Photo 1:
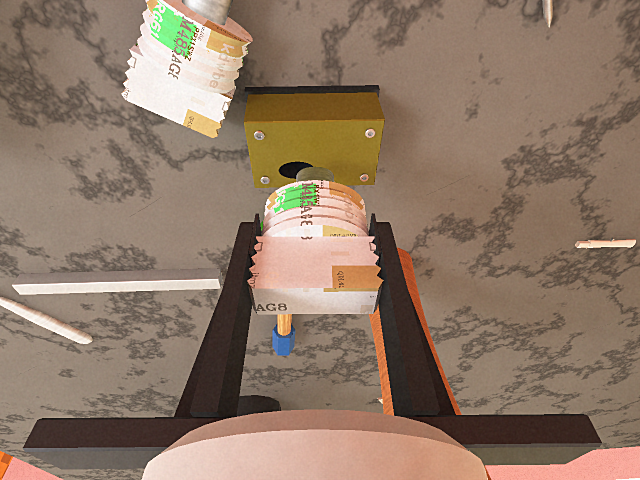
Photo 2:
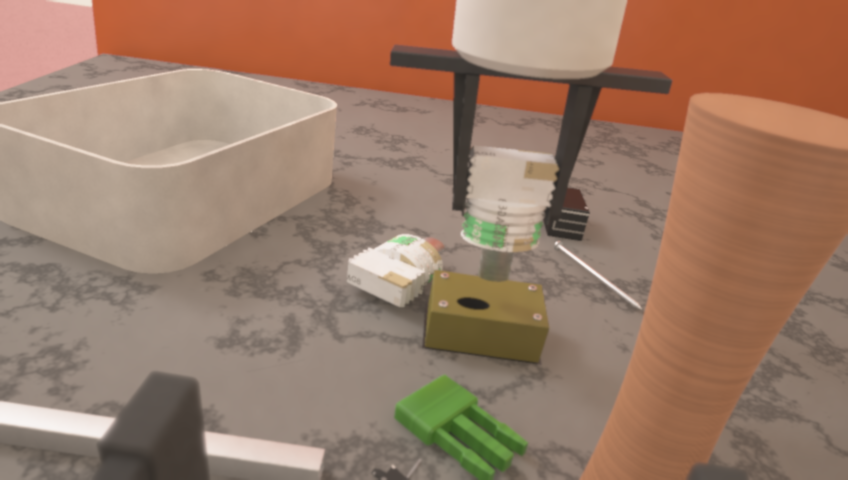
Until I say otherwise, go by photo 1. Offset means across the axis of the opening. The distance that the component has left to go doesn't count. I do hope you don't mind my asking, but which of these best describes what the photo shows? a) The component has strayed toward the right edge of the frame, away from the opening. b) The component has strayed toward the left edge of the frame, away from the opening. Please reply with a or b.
a
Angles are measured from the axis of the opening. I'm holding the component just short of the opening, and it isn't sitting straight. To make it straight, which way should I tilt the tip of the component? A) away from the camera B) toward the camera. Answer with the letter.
B
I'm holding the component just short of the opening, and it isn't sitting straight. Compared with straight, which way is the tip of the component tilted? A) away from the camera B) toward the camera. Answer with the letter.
A
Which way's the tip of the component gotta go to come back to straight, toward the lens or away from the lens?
Toward
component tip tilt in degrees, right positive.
3
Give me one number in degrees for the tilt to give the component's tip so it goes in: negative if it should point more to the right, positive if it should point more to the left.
+3°
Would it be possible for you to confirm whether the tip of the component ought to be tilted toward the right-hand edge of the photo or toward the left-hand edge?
It ought to be tilted toward the left-hand edge.
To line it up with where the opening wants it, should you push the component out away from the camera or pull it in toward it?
Push out
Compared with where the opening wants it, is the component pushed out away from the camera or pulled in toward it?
Pulled in
